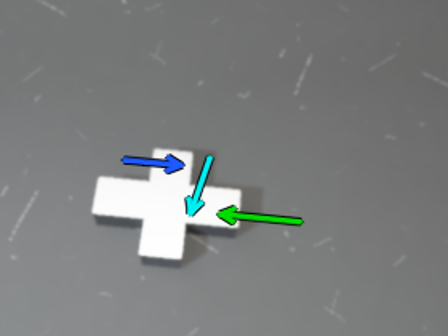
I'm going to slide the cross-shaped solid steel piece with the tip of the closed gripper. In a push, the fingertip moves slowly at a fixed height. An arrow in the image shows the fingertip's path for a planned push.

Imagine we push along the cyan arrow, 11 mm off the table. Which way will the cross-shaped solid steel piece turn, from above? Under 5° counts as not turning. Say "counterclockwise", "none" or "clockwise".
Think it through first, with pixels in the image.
The push goes from (209, 157) to (190, 212).
In the image, it goes mostly down.
The center of mass is at (167, 208).
The push's line passes right of the center of mass.
Pushing down, right of the center of mass, turns it clockwise.
Answer: clockwise
